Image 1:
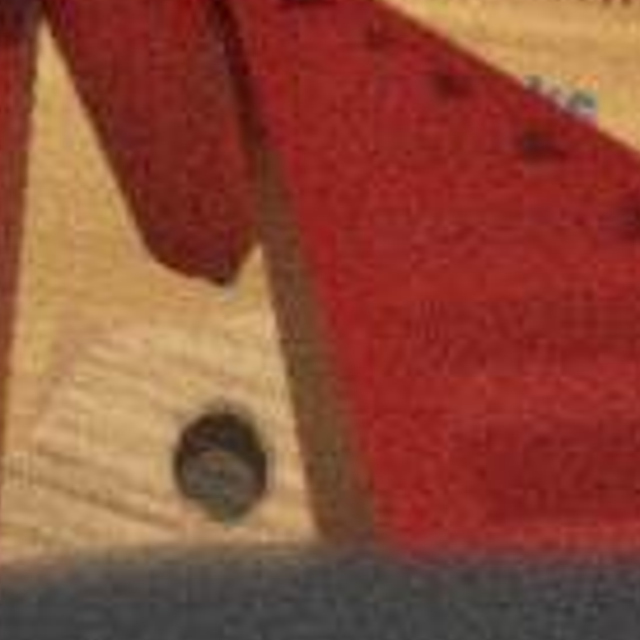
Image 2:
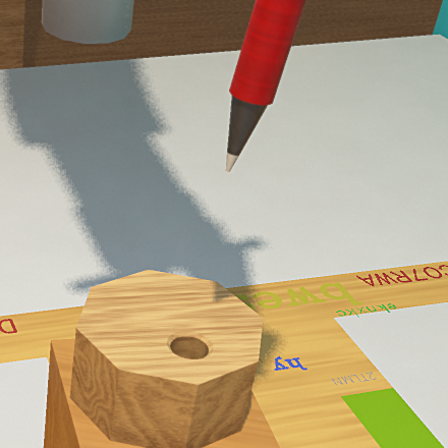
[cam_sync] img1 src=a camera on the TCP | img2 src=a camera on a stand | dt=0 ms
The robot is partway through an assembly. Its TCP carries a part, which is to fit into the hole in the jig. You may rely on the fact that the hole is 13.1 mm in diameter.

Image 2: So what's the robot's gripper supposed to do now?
Tilt the part's back end 6.3° to the left and 5.1° nearer to the camera, pivoting on its leading end. Shift the part 1.6 mm to the left and 1.2 mm further from the camera. Then push it straight in.
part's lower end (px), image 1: [228, 285]
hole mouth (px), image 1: [220, 463]
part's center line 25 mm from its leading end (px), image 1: [197, 195]
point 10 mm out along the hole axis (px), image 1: [222, 444]
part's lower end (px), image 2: [227, 171]
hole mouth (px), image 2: [190, 344]
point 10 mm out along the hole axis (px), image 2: [194, 320]
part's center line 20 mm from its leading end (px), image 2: [248, 105]
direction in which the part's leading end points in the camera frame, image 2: [-0.20, 0.79, 0.58]
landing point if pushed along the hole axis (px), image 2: [194, 347]
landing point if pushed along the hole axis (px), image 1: [215, 447]
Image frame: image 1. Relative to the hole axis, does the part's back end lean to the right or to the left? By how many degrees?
8.1° left
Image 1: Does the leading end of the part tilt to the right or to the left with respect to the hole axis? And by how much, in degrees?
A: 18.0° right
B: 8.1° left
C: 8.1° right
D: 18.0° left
C
